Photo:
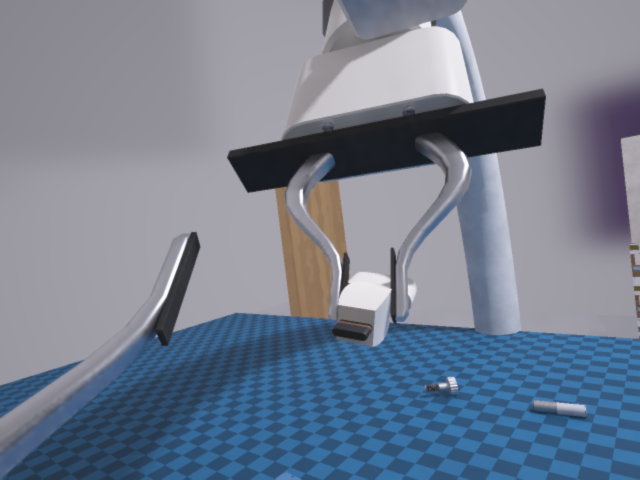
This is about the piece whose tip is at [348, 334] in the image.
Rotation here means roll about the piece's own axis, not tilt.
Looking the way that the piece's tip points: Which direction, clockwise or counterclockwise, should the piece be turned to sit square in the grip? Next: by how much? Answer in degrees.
clockwise, 12 degrees

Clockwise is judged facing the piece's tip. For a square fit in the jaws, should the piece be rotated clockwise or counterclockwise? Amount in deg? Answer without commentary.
counterclockwise, 12 degrees

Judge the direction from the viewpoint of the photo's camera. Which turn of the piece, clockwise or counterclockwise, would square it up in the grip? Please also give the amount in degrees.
counterclockwise, 12 degrees
